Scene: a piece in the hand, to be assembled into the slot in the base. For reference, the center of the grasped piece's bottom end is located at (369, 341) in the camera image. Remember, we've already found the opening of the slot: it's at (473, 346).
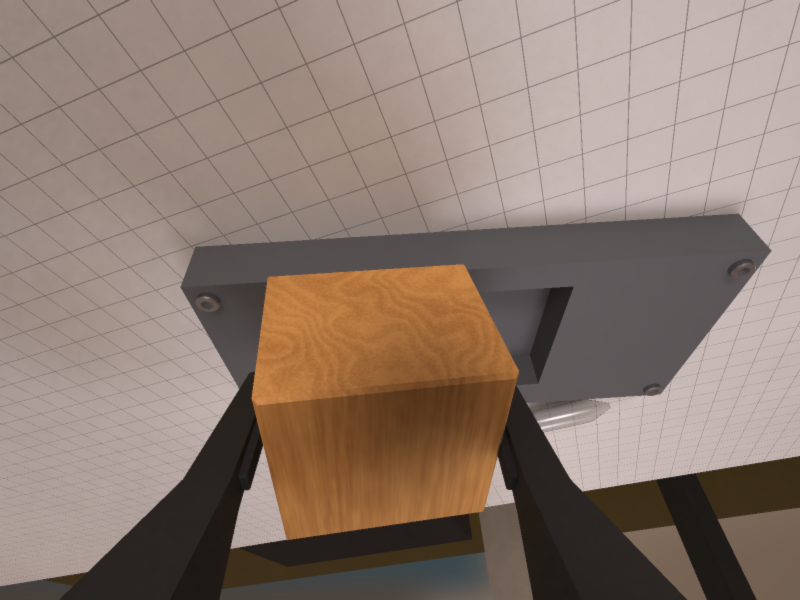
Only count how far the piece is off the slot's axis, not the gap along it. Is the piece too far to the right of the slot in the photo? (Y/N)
N

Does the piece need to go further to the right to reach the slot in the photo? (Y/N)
Y

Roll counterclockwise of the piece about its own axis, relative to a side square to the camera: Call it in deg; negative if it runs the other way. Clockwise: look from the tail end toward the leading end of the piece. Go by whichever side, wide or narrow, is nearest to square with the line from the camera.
-6

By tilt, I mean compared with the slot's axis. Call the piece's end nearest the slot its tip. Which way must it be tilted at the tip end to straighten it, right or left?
right

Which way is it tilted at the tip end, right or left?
left

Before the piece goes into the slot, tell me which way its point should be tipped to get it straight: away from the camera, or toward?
Toward

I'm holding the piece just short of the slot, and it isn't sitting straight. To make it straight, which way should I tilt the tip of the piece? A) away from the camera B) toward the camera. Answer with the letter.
B

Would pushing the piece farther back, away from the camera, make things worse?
No

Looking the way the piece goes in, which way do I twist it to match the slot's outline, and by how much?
Counterclockwise, 5°

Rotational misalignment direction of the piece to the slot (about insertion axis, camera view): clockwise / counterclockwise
clockwise

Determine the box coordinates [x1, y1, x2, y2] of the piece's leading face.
[272, 265, 459, 406]

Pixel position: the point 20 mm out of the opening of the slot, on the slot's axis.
(484, 403)

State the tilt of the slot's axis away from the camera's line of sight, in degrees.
55

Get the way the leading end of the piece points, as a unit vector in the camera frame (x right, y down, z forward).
[-0.16, -0.59, 0.79]

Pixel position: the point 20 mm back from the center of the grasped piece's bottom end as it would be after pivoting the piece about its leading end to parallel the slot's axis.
(370, 407)

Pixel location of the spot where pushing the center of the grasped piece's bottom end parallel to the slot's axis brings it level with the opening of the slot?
(369, 317)
